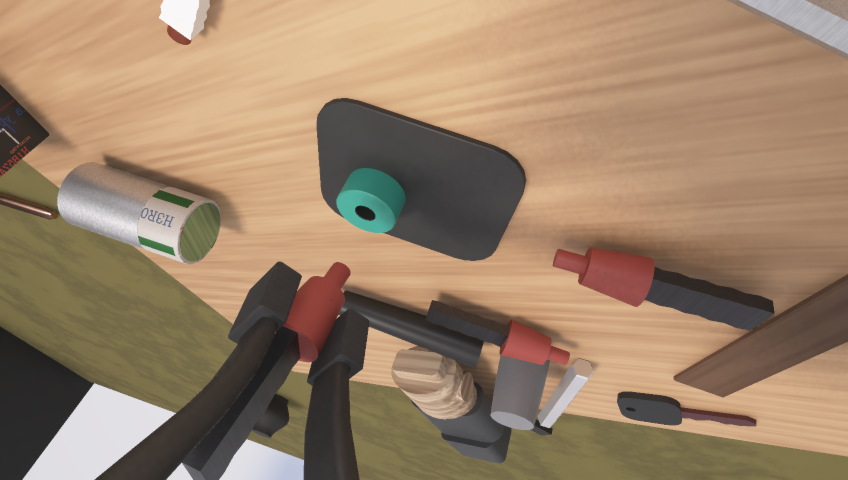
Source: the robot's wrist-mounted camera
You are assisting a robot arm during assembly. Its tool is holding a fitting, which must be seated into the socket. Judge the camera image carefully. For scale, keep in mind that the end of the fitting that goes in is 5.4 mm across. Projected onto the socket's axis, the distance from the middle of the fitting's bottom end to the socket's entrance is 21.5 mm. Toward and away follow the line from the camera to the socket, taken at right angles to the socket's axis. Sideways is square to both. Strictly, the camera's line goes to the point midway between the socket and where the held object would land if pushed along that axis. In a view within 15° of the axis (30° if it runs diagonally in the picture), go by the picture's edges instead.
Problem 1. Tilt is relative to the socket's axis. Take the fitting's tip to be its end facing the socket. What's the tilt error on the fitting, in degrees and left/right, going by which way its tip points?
7° right
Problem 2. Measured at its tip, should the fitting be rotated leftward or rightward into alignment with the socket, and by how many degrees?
Leftward, 7°
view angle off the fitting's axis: 55°
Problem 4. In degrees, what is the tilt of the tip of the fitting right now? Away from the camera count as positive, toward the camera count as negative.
+8°
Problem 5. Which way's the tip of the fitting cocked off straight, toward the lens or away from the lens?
Away
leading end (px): (341, 269)
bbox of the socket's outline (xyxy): [355, 206, 374, 220]
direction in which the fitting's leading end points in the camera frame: [0.36, -0.64, 0.68]
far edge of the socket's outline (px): (362, 218)
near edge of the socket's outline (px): (367, 208)
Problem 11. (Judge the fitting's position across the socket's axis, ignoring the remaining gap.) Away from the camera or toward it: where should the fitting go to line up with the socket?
Away from it
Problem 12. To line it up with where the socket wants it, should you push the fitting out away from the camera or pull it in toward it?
Push out
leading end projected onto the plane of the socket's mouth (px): (371, 209)
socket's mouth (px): (365, 213)
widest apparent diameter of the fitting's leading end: 21 px
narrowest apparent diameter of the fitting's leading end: 12 px
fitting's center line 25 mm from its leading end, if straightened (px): (298, 354)
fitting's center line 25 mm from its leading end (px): (289, 343)
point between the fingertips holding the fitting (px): (311, 305)
